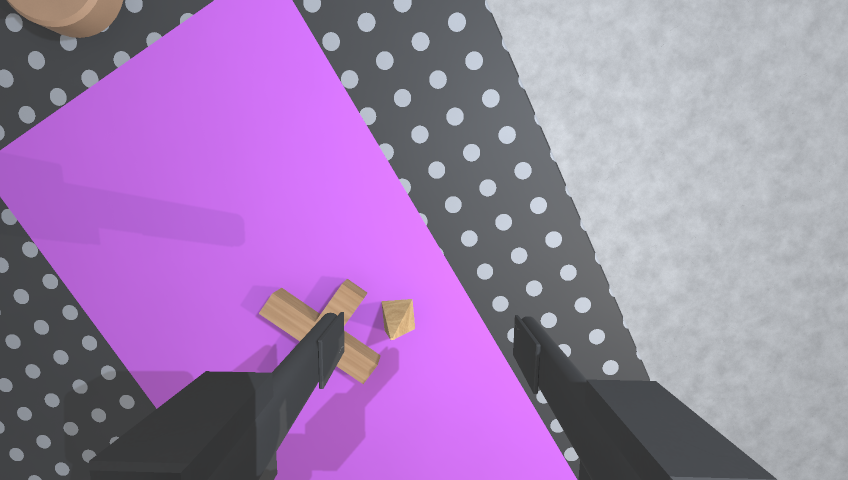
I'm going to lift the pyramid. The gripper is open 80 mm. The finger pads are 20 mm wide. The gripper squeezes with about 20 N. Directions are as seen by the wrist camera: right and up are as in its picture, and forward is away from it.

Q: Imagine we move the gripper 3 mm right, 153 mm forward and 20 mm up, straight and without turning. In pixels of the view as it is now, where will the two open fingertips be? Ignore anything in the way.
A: (387, 265) and (472, 266)

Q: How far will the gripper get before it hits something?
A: About 148 mm
